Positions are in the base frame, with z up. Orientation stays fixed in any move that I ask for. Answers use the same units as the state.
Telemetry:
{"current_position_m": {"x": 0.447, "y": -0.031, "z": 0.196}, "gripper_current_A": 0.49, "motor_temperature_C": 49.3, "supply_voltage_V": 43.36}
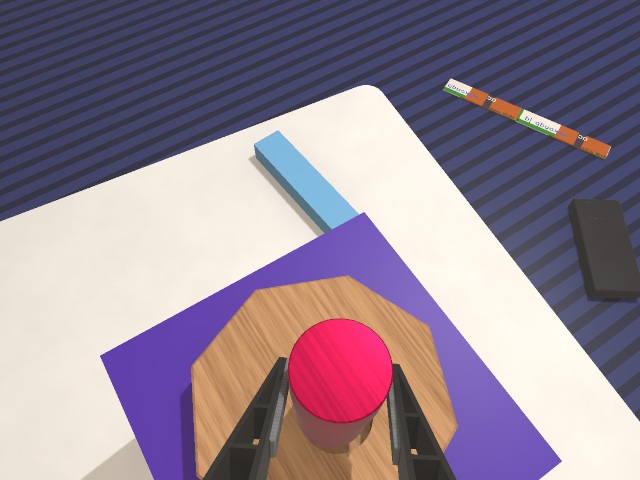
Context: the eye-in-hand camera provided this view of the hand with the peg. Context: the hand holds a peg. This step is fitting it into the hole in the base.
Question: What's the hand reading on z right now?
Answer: 0.196 m
